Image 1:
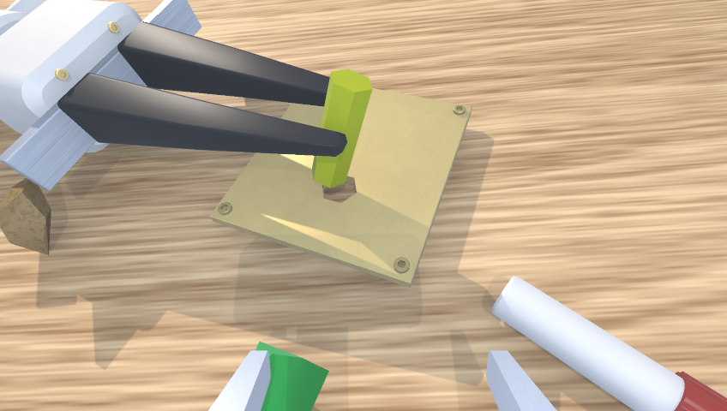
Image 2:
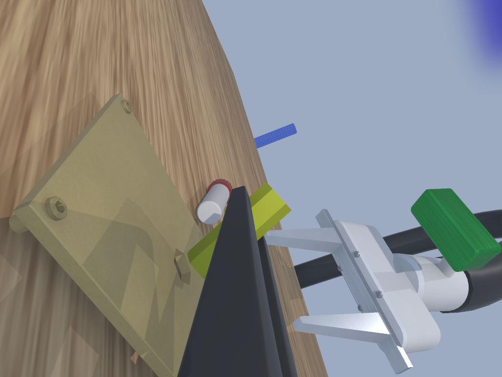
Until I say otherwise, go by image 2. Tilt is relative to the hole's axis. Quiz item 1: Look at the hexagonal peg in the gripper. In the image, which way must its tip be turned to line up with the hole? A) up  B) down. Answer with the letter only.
A
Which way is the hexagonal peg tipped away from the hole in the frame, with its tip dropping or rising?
dropping
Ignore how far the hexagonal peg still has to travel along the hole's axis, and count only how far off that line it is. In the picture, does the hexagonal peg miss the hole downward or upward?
It misses downward in the picture.
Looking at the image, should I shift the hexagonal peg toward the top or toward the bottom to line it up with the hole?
Shift it toward the top of the image.
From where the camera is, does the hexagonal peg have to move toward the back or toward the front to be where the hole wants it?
back
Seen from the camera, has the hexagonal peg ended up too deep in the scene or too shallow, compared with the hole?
Too shallow
